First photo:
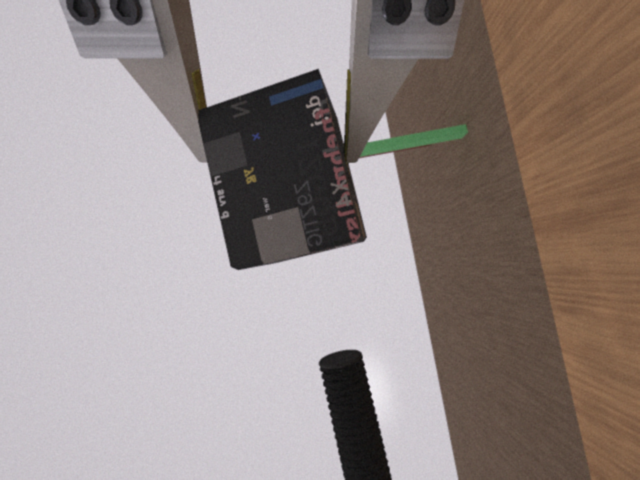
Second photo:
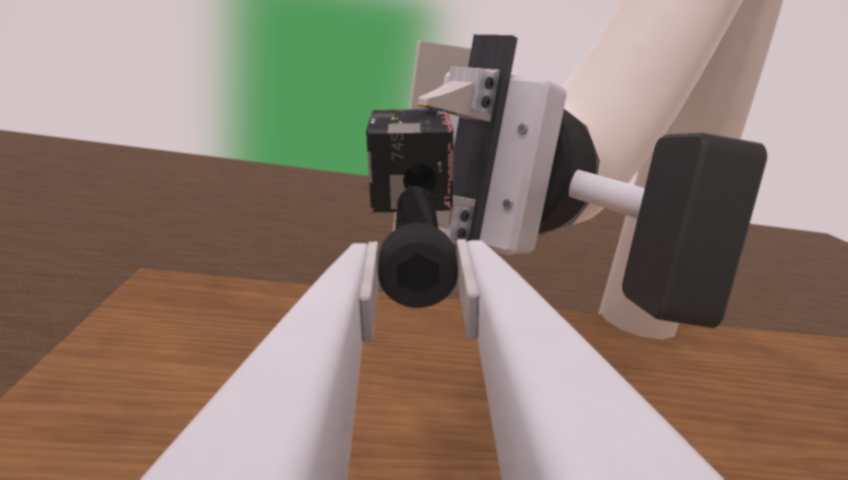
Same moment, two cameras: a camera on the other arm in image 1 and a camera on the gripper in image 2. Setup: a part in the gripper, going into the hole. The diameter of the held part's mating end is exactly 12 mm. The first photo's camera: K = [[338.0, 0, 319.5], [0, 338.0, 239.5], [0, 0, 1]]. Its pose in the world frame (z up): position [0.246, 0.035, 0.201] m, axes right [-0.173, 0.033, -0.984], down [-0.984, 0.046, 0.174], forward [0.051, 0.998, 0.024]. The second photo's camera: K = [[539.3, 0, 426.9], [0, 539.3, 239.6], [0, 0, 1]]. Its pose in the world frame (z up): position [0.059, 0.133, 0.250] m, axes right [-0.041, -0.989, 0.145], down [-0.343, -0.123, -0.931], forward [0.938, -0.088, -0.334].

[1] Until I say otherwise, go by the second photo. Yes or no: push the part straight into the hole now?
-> No. Move the part 1.8 mm right and 1.2 mm away from the camera. Then guide it straight in.
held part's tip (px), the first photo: (339, 356)
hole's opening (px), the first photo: (317, 251)
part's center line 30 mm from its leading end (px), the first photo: (367, 474)
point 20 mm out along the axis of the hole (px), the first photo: (336, 329)
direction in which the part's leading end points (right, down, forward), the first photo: [-0.23, -0.97, 0.05]
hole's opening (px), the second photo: (420, 180)
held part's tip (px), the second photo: (415, 204)
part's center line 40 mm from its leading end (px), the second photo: (417, 258)
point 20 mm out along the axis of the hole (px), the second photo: (421, 199)
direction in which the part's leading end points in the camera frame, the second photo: [-0.03, -0.39, 0.92]
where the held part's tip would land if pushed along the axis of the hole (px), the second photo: (414, 177)
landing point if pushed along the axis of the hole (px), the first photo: (315, 252)

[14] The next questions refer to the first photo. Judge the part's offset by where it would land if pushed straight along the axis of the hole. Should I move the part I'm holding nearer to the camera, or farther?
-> I should move it nearer.

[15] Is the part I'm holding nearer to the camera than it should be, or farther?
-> It's farther than it should be.
